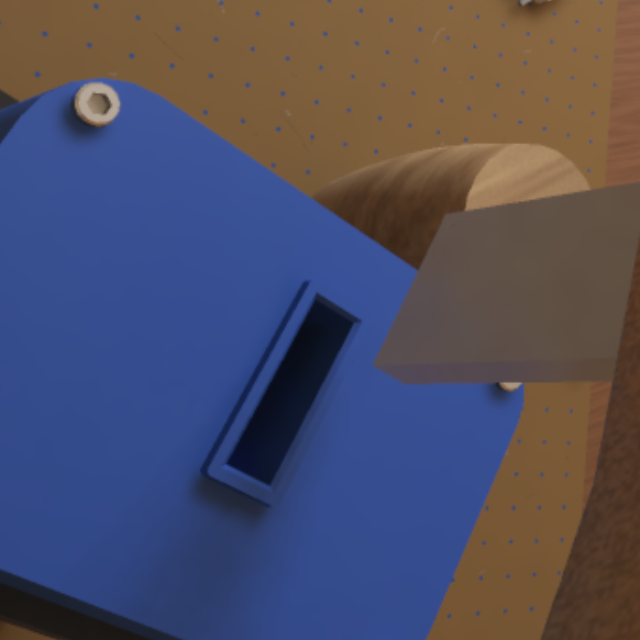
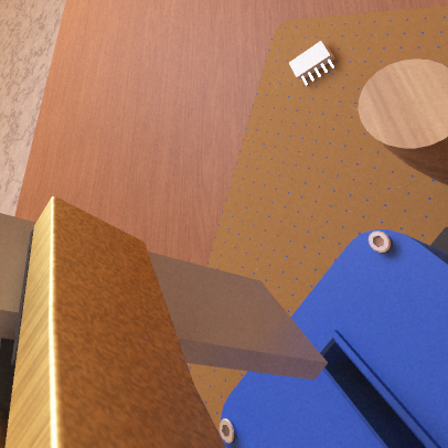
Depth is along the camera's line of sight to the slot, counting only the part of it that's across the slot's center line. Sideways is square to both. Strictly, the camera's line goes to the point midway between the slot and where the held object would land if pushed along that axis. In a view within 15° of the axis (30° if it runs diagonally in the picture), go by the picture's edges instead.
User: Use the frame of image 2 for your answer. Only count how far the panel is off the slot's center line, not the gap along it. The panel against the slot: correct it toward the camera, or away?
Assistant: toward the camera
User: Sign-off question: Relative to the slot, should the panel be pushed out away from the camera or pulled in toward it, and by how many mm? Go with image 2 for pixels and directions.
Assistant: In toward the camera, 8.1 mm
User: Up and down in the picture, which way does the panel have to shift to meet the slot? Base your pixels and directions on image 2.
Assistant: Down
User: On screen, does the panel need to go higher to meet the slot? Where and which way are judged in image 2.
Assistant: No
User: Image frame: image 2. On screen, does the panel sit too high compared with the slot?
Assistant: Yes
